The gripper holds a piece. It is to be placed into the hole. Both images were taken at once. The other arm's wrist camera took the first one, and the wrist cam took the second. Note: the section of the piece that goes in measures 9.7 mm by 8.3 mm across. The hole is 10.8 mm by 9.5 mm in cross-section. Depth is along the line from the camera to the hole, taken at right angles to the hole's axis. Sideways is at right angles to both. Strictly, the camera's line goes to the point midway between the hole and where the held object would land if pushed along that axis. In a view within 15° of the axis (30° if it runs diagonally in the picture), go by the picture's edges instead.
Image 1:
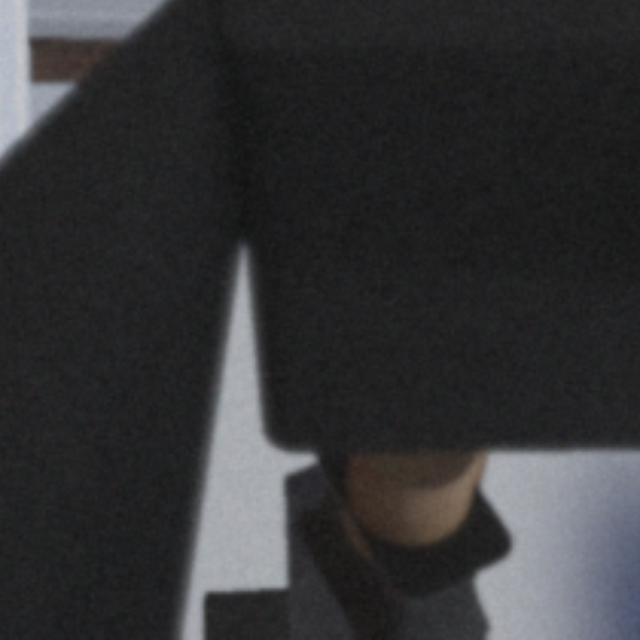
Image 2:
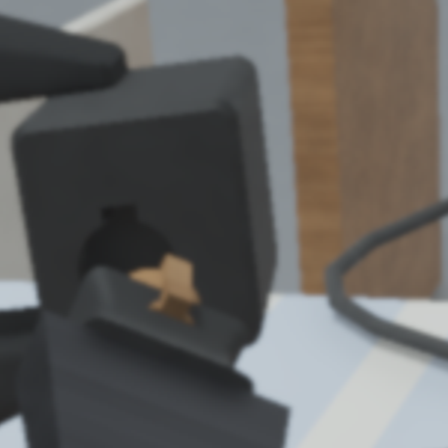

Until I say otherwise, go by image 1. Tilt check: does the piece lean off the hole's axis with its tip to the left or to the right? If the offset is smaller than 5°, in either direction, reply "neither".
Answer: Right

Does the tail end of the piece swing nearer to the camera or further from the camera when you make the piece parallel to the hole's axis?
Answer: Nearer

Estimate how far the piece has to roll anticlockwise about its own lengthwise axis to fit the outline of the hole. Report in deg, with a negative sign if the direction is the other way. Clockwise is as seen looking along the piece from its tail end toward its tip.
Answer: +31.6

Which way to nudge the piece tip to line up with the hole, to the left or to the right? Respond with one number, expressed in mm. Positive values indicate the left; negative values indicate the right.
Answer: -1

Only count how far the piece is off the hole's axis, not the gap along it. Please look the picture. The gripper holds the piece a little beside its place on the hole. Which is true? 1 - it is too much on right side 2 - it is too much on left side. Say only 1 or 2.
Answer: 2

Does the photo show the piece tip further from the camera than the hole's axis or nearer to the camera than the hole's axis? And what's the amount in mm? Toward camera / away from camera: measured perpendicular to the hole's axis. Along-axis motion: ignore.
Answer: Further, 4 mm
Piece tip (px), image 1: (418, 437)
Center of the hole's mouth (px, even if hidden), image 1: (429, 339)
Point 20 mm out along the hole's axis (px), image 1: (433, 558)
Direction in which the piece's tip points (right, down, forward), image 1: [0.14, -0.78, -0.61]
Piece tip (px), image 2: (153, 312)
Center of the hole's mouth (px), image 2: (127, 269)
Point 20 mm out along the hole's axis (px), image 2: (95, 329)
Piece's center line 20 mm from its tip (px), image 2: (154, 414)
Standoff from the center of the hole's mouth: 13 mm
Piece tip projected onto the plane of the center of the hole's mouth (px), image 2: (170, 274)
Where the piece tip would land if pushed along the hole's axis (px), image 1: (415, 292)
